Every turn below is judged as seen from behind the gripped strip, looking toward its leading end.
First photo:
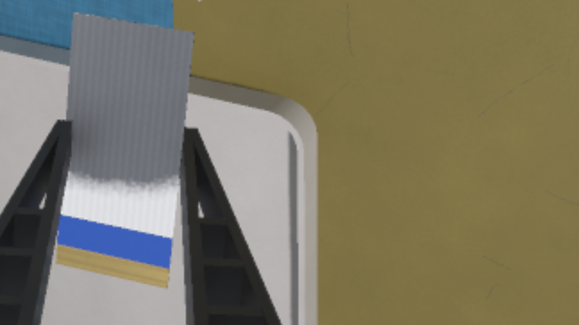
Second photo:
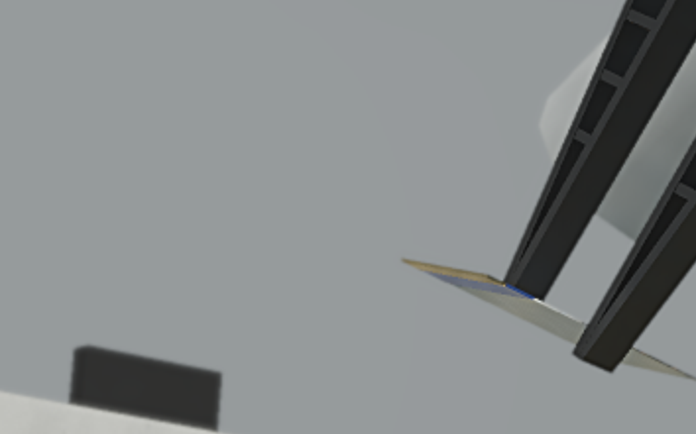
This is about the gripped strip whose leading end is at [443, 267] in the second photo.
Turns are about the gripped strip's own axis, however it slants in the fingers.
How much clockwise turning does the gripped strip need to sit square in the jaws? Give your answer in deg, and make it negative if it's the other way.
-15
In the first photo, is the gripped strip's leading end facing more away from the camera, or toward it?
away
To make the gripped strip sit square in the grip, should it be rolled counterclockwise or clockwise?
counterclockwise
